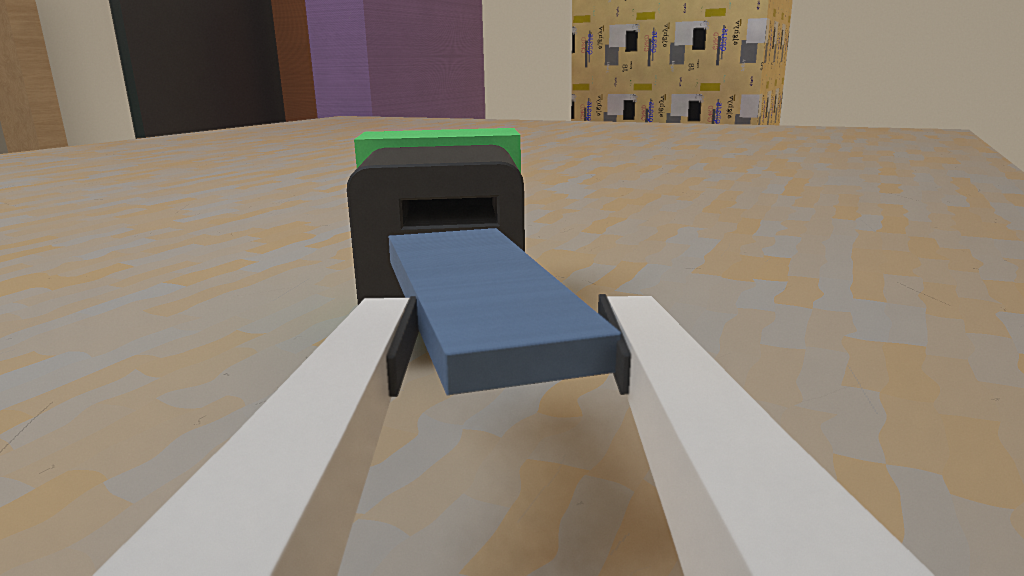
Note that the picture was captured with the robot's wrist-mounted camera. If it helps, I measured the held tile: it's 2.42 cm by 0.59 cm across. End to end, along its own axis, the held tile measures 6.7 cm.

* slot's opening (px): (450, 212)
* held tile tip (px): (443, 244)
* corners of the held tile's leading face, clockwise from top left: (388, 235), (495, 227), (496, 253), (390, 261)
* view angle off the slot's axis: 12.0 degrees
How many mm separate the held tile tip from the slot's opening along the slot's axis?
Hard to tell from nearly end-on: about 24 to 43 mm. A look from the side would help.
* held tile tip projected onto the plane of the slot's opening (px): (445, 214)
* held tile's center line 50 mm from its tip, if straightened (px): (438, 327)
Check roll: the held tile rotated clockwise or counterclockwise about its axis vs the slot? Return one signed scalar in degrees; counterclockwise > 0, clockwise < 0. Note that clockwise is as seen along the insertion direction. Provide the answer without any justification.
-0.7
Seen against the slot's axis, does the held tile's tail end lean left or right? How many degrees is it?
right, 11.4 degrees
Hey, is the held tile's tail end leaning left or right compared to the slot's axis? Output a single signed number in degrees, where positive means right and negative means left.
11.4
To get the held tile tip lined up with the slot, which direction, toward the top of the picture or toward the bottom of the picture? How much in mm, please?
up, 0.5 mm
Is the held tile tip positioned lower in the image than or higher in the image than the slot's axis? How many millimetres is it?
lower, 0.5 mm
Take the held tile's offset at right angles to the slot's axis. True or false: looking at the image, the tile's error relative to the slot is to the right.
False
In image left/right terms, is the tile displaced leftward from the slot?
Yes
